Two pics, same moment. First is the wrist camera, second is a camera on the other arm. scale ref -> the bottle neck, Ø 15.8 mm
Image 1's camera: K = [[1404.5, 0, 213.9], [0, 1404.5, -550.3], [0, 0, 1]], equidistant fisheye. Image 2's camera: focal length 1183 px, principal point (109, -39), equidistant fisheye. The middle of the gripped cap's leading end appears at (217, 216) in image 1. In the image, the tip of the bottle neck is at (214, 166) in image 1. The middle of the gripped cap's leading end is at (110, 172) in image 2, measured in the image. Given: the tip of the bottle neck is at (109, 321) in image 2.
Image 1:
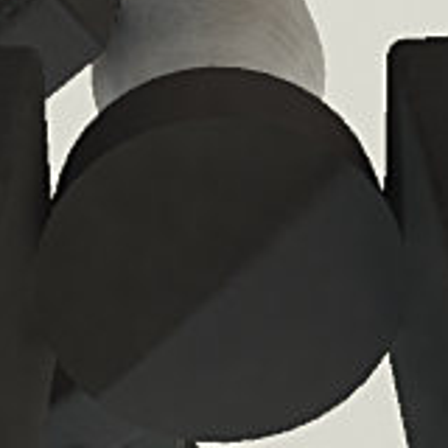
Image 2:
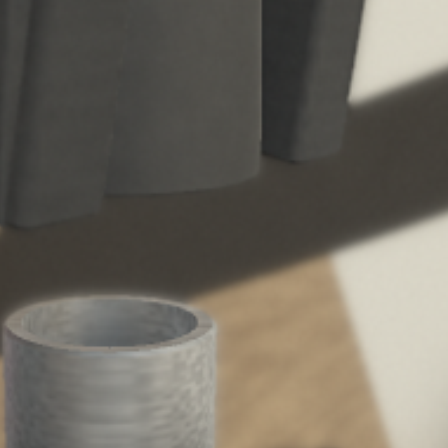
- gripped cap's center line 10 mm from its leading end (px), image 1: (220, 271)
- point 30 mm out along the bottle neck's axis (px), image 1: (224, 329)
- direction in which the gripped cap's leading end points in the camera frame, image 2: [0.00, 1.00, -0.02]
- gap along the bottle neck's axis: 11 mm
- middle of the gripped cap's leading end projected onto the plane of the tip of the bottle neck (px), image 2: (110, 321)
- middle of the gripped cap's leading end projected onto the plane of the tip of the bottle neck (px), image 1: (214, 167)
